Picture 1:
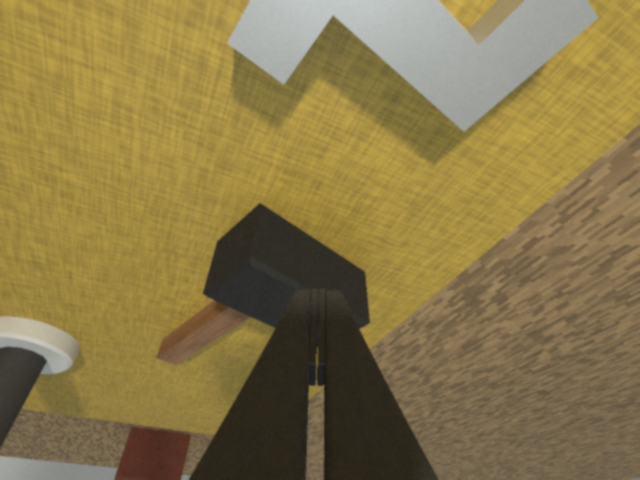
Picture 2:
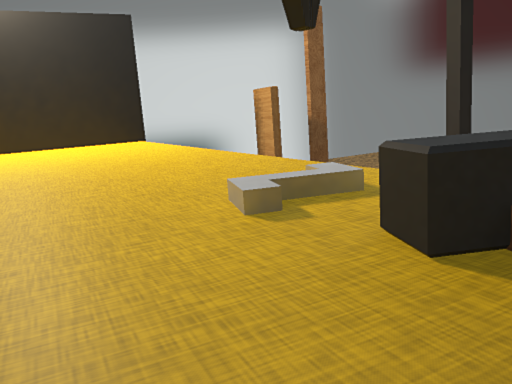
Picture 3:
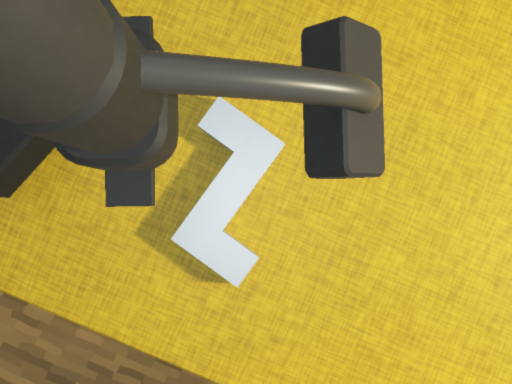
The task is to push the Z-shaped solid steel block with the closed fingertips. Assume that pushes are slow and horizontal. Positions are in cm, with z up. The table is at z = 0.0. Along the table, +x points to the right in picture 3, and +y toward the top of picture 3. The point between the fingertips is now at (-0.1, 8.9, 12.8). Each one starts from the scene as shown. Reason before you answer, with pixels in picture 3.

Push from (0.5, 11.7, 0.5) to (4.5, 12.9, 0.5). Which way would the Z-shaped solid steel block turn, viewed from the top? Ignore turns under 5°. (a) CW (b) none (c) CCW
Center of mass: (228, 191)
Path: (189, 115) to (238, 101)
Looking along the push, its line passes 6.9 cm left of the center of mass.
Pushing on the left turns it clockwise.
Answer: a

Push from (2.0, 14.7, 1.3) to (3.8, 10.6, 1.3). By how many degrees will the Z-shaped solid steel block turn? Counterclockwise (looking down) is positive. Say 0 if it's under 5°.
Center of mass: (228, 191)
Path: (206, 76) to (229, 128)
Looking along the push, its line passes 2.1 cm left of the center of mass.
Pushing on the left turns it clockwise.
Answer: -8

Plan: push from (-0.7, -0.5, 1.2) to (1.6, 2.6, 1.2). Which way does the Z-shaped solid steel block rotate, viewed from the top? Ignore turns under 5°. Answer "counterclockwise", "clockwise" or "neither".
Center of mass: (228, 191)
Path: (173, 264) to (201, 226)
The line of the push goes through the center of mass.
That leaves almost no lever to turn it.
Answer: neither
